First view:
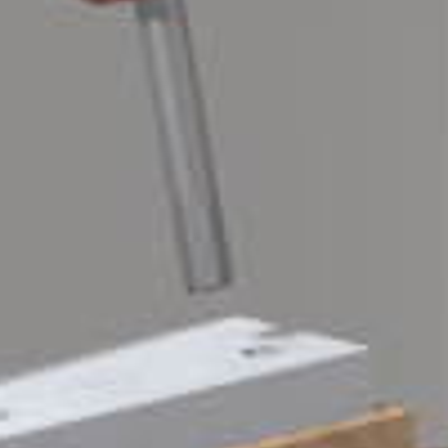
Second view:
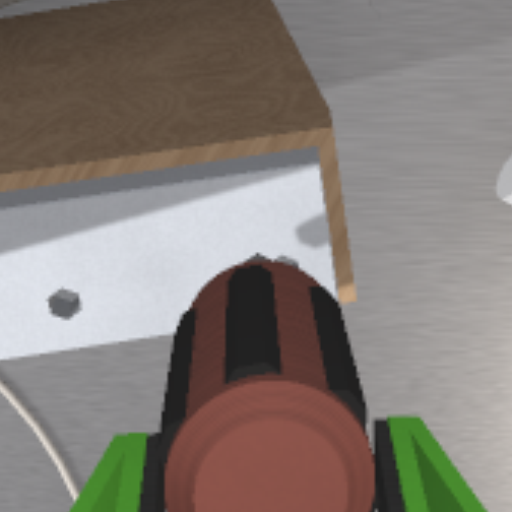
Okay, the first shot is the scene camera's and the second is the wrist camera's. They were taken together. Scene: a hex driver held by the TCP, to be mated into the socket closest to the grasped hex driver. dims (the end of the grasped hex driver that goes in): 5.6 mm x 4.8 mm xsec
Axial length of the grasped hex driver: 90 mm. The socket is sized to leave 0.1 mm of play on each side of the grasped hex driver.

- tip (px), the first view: [210, 289]
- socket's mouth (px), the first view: [265, 350]
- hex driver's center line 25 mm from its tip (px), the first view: [171, 70]
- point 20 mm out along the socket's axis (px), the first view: [249, 176]
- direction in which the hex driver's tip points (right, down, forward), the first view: [0.17, 0.98, -0.02]
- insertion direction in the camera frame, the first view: [0.09, 0.98, 0.16]
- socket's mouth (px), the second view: [283, 271]
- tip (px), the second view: [258, 269]
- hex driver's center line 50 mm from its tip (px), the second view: [263, 367]
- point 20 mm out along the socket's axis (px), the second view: [287, 328]
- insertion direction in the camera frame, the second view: [-0.11, -0.28, 0.95]
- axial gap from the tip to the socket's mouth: 7.2 mm
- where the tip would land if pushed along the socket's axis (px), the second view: [257, 250]
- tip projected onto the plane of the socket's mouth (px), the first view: [216, 352]
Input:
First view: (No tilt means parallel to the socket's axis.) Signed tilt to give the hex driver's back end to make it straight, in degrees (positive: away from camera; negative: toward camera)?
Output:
-11°
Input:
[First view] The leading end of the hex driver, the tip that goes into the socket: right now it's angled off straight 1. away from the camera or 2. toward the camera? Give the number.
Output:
2
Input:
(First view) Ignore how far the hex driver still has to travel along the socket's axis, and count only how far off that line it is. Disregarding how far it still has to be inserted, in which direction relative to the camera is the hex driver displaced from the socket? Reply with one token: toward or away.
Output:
away
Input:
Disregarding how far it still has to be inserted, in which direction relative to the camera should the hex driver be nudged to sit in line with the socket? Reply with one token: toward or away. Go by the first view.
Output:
toward
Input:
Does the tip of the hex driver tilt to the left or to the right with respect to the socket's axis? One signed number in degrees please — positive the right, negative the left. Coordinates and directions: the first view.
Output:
5
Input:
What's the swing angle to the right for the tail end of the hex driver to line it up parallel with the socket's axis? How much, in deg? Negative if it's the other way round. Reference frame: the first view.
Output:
5
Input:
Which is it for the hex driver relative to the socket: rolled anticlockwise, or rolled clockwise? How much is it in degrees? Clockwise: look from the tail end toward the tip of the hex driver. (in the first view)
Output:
clockwise, 6 deg
